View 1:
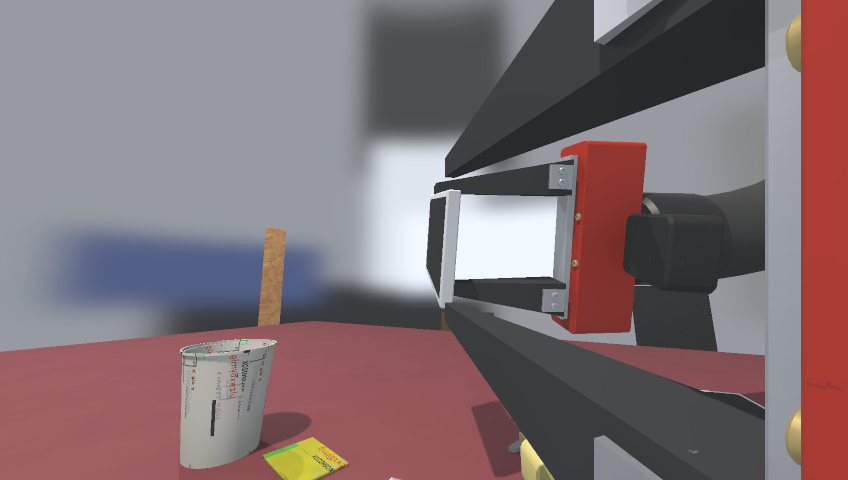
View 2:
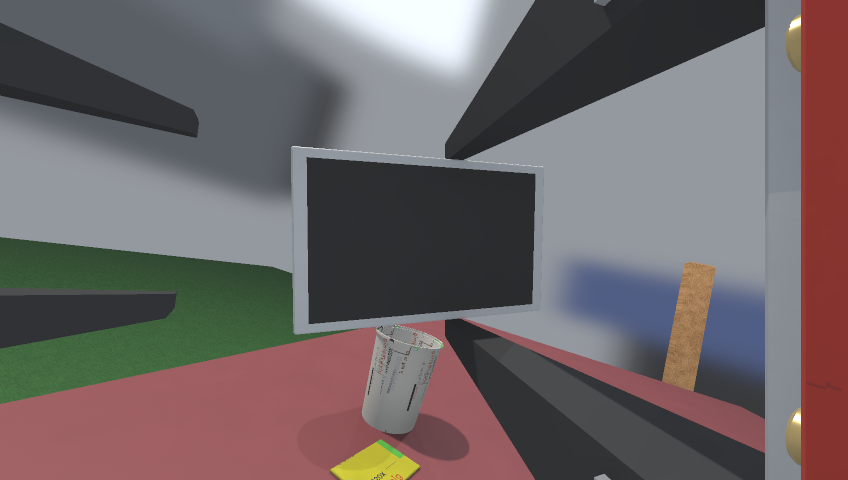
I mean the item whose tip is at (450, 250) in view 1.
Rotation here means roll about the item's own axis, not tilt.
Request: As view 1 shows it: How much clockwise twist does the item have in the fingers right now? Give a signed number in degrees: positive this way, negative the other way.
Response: 3

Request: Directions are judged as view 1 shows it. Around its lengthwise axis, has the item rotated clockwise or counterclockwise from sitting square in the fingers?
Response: Clockwise

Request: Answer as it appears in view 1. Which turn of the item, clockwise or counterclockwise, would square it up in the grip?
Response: Counterclockwise

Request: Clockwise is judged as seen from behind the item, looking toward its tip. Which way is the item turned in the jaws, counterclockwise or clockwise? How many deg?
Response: 3 deg counterclockwise
